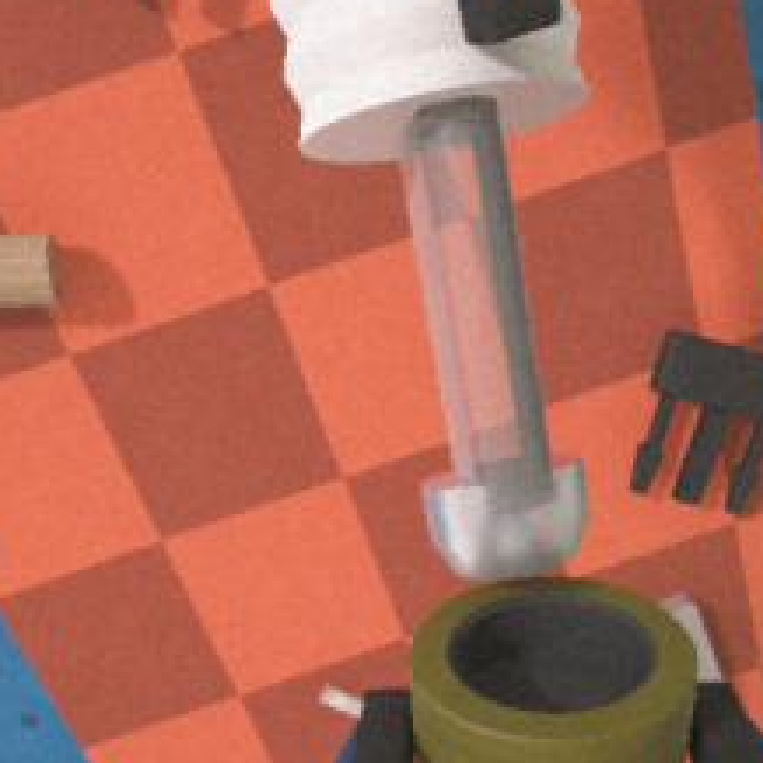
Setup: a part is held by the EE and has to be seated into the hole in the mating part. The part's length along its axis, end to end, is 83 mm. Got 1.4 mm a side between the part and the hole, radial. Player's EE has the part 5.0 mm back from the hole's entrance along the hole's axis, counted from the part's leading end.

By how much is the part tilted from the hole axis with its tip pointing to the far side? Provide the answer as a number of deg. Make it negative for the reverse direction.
-16

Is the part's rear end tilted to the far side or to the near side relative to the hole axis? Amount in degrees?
far side, 16 deg

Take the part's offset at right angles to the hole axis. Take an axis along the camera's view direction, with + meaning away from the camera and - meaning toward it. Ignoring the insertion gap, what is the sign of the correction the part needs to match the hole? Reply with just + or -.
-

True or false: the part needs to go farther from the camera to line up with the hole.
False

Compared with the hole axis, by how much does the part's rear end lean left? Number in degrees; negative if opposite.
9

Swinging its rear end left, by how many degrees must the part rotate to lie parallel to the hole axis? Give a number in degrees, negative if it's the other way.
-9

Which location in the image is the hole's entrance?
[551, 647]

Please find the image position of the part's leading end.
[516, 561]

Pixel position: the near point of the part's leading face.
[511, 577]

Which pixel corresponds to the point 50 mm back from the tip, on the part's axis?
[445, 132]

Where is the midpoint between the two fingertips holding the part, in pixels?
[417, 42]

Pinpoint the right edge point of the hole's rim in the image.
[649, 648]

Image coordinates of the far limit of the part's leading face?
[519, 547]

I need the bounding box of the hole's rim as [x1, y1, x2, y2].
[455, 596, 649, 707]

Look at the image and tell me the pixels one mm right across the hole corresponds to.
8.4

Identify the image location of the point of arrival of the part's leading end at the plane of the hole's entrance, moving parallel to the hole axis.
[516, 594]
